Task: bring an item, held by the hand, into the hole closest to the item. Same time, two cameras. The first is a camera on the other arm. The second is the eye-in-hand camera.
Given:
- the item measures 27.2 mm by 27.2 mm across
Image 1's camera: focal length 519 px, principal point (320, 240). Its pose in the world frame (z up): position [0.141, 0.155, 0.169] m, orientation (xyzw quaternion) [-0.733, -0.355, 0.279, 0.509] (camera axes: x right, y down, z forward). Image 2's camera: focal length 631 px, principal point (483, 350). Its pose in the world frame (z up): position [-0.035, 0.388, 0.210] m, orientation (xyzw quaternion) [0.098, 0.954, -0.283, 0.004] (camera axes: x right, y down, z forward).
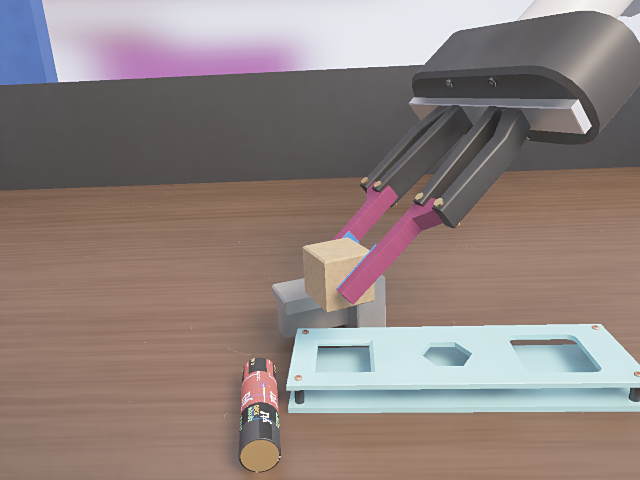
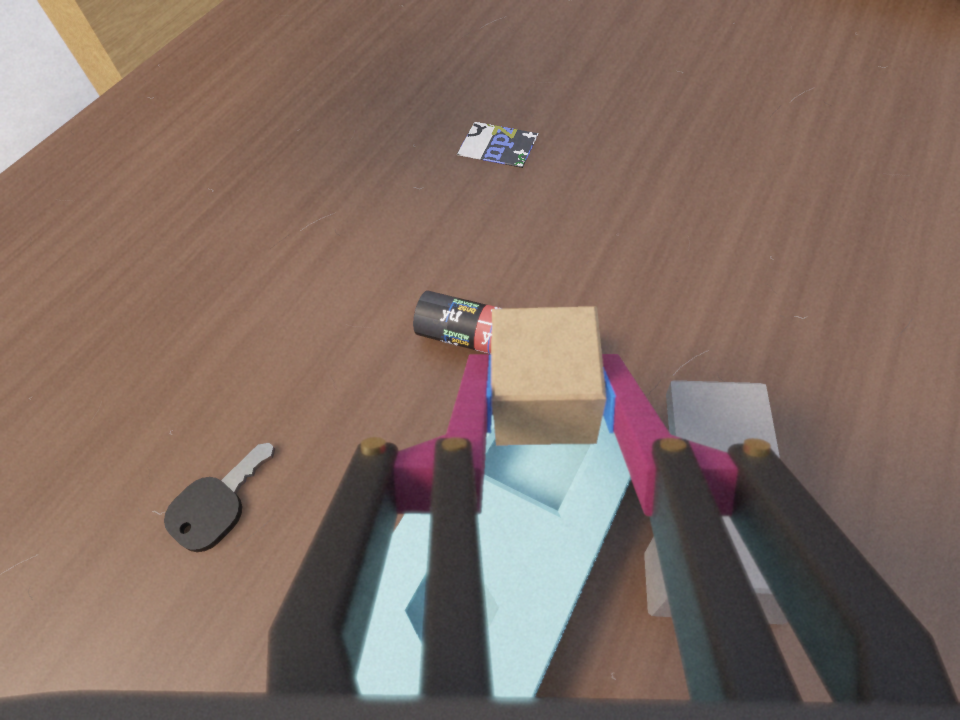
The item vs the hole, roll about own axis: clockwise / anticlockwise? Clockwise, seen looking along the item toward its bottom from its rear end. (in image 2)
anticlockwise
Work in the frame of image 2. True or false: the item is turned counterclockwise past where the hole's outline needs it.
True
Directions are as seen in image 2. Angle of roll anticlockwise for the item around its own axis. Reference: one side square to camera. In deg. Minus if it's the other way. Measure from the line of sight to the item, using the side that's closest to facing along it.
3.9
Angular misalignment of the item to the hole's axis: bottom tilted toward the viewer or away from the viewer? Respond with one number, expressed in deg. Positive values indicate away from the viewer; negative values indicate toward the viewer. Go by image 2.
0.0
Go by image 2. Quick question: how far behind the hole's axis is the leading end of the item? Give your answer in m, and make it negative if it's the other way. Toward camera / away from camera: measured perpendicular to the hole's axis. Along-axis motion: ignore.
0.0002
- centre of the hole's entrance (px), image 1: (343, 355)
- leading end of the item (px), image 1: (339, 297)
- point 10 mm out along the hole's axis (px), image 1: (342, 338)
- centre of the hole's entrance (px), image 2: (536, 450)
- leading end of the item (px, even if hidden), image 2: (544, 402)
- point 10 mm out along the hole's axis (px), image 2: (536, 437)
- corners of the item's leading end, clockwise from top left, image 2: (499, 364), (586, 363), (592, 442), (499, 443)
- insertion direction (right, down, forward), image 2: [0.06, 0.54, 0.84]
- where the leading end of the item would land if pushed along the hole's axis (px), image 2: (542, 450)
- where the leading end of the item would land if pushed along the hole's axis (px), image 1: (341, 353)
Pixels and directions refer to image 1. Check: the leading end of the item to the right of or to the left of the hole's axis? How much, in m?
left, 0.0010 m
